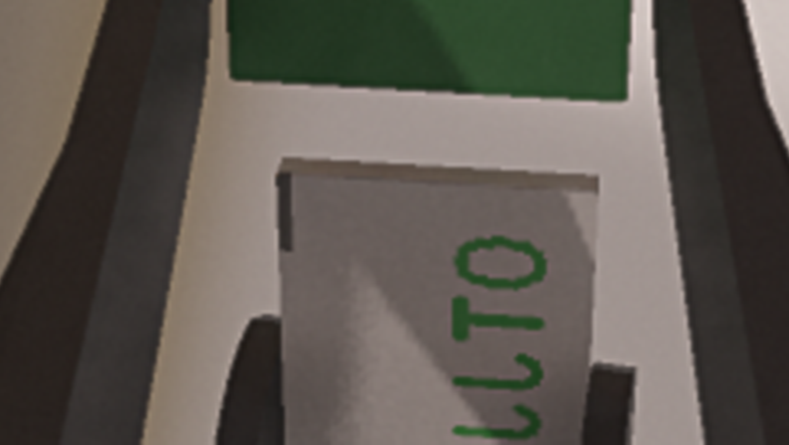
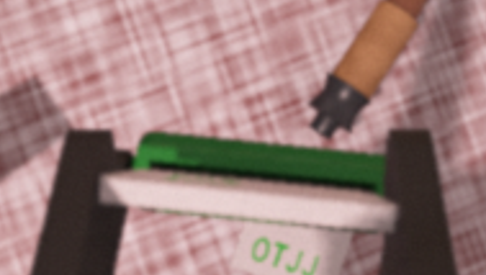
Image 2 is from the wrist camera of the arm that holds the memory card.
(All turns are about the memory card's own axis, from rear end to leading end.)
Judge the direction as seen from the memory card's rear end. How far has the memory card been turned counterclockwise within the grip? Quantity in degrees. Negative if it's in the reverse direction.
-6
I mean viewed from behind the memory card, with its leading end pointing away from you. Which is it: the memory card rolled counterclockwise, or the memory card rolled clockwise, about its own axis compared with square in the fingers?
clockwise
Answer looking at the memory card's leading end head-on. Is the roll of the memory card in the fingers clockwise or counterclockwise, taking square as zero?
counterclockwise
